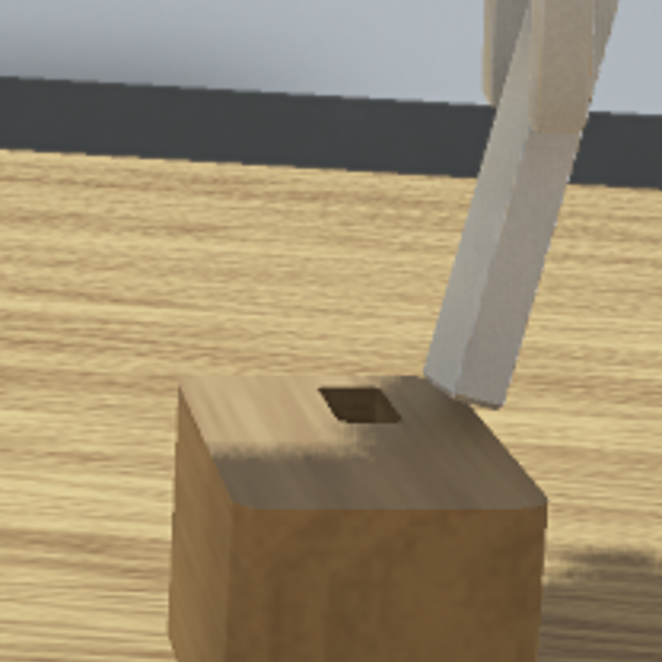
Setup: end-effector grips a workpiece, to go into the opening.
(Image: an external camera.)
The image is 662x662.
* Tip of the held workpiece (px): [460, 395]
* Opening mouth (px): [359, 404]
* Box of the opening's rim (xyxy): [315, 386, 405, 422]
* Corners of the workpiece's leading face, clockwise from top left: [425, 380], [466, 390], [496, 411], [454, 400]
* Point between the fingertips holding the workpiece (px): [532, 117]
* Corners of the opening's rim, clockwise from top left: [315, 386], [378, 387], [405, 422], [338, 422]
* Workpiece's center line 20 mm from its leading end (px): [500, 254]
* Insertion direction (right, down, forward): [-0.05, 0.99, 0.13]
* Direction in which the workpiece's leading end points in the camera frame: [-0.28, 0.96, -0.01]
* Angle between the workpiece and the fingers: 16 degrees
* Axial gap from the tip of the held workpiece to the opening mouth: 2.5 mm
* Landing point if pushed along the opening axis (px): [459, 413]
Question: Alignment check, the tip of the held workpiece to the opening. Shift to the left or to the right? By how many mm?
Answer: 13.7 mm left
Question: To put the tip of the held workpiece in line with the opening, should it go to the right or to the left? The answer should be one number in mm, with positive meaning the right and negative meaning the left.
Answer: -13.7
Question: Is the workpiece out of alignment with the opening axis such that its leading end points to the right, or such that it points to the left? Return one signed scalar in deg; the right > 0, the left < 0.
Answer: -13
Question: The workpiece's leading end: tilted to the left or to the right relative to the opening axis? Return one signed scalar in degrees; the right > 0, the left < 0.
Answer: -13
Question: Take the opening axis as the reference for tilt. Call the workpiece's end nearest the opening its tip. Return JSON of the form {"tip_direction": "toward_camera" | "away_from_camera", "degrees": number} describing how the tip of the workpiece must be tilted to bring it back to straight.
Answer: {"tip_direction": "away_from_camera", "degrees": 9}
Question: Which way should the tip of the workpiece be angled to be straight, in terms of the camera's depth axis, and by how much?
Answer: Away from the camera, 9°
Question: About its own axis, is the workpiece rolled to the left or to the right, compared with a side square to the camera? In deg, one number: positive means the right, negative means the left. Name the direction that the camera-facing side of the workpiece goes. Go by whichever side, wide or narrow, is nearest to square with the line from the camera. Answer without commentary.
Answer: 19
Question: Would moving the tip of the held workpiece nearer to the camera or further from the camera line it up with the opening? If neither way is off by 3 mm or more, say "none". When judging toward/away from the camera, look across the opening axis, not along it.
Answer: none
